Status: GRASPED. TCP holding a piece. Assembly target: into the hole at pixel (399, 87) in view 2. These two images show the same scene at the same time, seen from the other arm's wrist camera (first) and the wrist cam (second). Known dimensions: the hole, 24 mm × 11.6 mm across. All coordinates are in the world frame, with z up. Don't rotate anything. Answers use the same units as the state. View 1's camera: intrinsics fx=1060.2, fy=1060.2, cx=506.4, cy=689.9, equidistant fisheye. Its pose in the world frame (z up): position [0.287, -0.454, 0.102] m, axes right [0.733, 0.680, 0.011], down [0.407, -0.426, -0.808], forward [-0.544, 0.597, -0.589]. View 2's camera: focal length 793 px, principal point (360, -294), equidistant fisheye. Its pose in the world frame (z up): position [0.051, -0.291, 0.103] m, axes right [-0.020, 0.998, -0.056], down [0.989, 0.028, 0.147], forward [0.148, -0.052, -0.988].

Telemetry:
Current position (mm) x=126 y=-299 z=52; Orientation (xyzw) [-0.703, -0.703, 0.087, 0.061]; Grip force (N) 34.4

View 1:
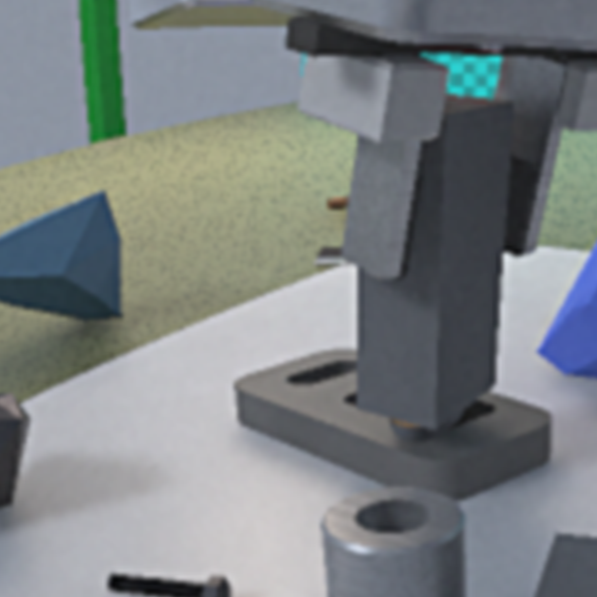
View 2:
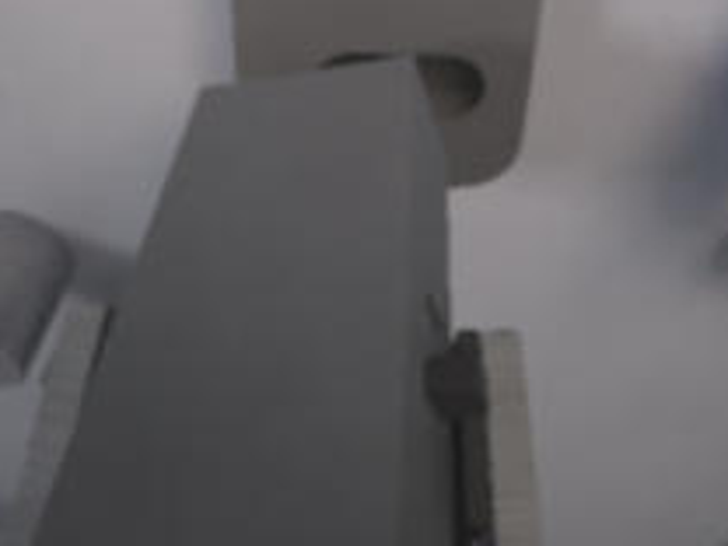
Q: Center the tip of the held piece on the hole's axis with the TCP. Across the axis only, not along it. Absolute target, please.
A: x=125 y=-289 z=52
